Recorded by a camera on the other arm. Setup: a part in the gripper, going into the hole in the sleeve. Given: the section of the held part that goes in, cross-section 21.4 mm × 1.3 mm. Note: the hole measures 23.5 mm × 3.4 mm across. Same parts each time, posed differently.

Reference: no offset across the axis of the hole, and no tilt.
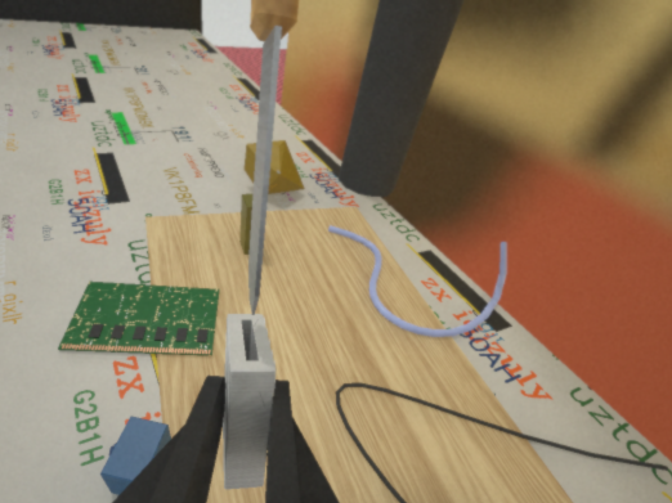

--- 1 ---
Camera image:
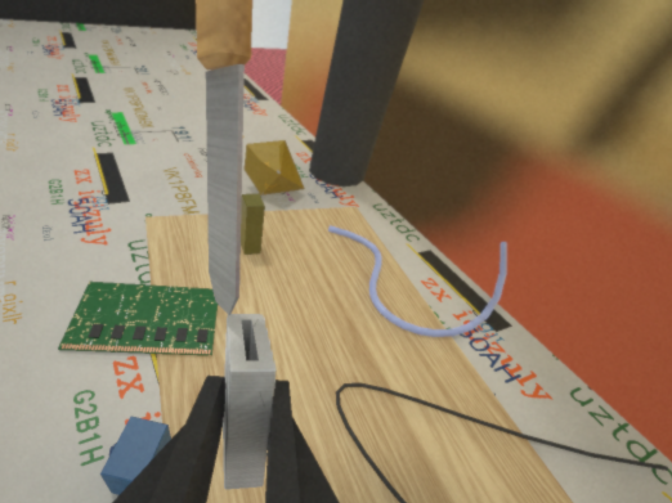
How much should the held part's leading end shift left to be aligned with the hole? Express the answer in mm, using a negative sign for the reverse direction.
-8.3
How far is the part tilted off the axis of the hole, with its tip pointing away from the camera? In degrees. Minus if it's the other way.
-1.0
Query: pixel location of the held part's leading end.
[223, 308]
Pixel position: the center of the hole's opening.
[249, 338]
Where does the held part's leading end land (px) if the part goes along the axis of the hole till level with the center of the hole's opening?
[222, 320]
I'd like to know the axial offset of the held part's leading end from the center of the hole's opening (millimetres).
4.5 mm

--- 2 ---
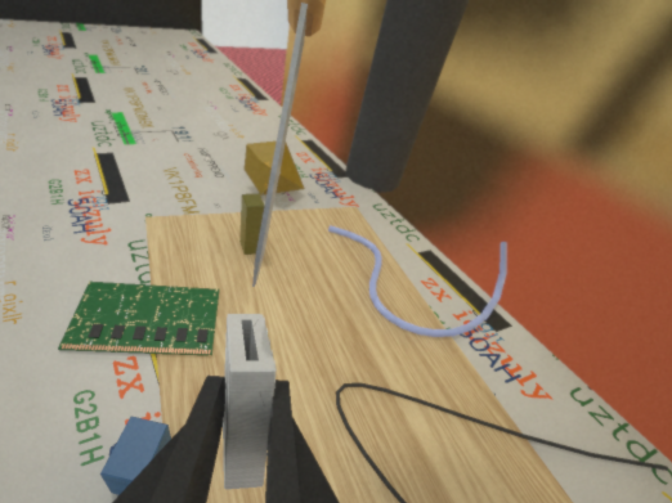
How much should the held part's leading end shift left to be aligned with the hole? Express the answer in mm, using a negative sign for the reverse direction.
0.6
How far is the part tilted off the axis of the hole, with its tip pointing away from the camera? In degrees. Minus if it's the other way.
-7.3
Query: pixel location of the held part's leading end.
[255, 282]
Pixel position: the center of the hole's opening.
[249, 338]
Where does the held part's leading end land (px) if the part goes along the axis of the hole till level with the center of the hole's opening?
[251, 332]
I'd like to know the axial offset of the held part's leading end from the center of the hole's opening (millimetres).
16.5 mm

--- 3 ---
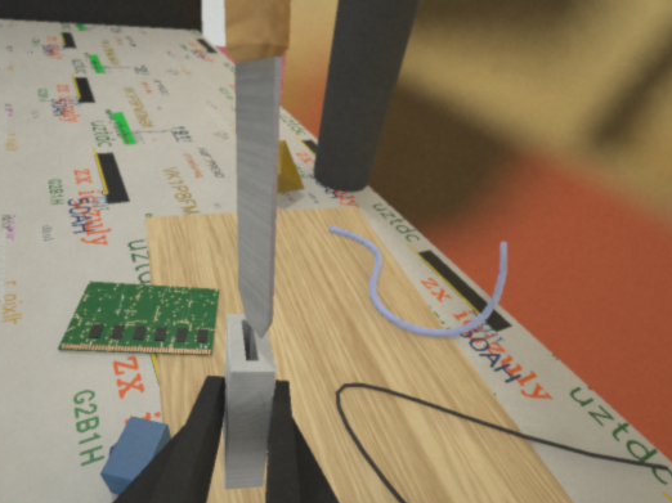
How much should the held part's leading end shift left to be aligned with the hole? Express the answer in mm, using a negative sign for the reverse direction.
1.2
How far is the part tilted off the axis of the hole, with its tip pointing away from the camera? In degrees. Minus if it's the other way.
2.0
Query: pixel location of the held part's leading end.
[254, 329]
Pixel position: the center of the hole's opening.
[249, 338]
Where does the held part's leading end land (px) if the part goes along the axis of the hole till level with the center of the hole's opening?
[252, 344]
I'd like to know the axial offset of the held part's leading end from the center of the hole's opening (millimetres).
5.2 mm

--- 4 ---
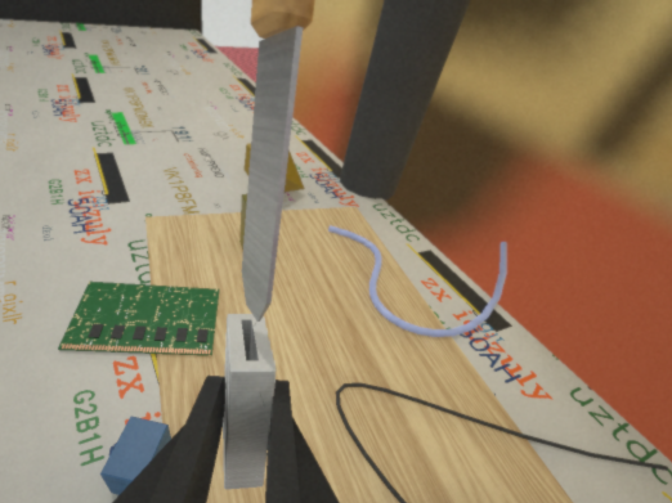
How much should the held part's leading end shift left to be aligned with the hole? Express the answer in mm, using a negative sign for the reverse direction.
0.4
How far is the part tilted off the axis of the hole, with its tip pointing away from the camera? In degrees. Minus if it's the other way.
-0.1
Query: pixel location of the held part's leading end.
[252, 312]
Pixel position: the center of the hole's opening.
[249, 338]
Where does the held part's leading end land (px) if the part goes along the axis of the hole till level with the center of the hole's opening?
[250, 344]
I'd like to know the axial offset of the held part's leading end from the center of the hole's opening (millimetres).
10.3 mm

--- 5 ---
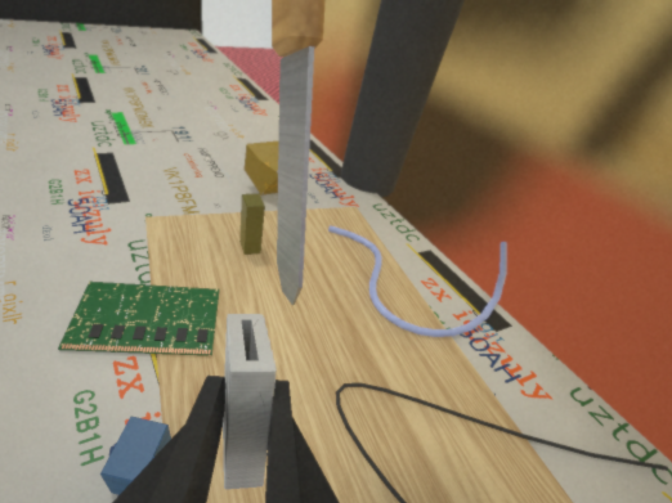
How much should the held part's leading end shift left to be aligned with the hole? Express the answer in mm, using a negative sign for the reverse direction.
10.5
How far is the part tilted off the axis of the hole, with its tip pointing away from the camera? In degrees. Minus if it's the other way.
0.6
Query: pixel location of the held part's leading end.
[287, 298]
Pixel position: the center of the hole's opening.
[249, 338]
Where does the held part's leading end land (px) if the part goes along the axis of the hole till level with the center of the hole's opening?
[284, 325]
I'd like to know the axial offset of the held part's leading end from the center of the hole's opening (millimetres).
9.6 mm

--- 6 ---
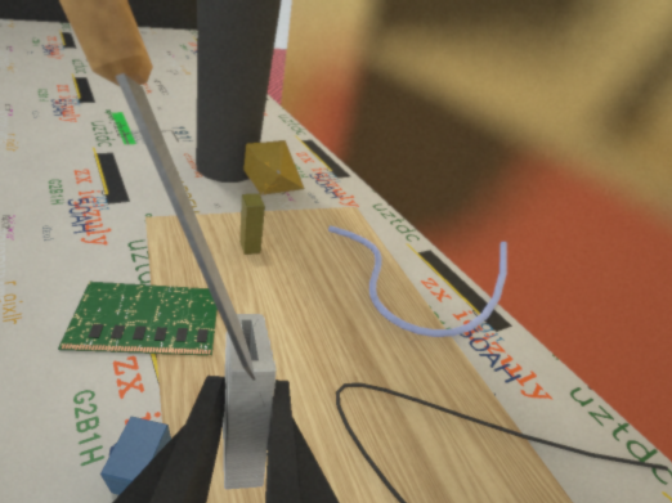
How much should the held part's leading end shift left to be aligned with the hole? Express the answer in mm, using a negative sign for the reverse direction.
1.3
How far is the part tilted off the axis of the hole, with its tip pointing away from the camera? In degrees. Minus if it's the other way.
2.2
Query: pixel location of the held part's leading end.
[251, 367]
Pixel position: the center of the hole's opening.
[249, 338]
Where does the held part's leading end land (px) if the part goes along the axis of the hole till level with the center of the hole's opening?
[251, 375]
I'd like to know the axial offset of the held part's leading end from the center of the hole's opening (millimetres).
2.5 mm

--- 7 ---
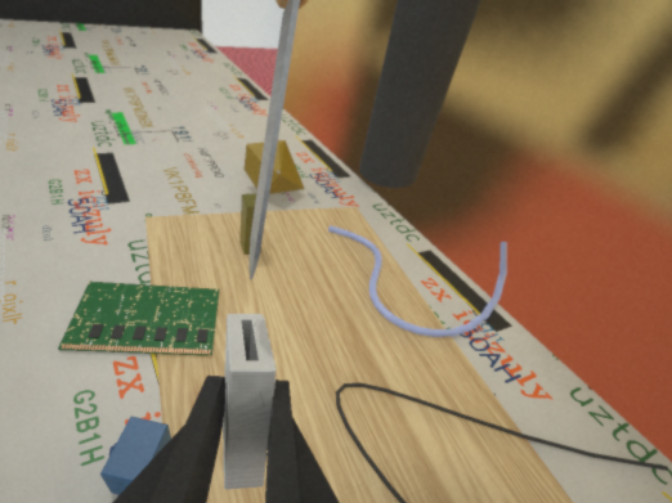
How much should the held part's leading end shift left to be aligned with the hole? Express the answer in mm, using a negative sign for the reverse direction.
-1.0
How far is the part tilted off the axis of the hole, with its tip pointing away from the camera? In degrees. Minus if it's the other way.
-0.5
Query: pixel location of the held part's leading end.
[250, 273]
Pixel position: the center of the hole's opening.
[249, 338]
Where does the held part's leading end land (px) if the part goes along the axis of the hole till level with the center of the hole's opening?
[246, 328]
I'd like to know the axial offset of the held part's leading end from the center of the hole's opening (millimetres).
18.4 mm
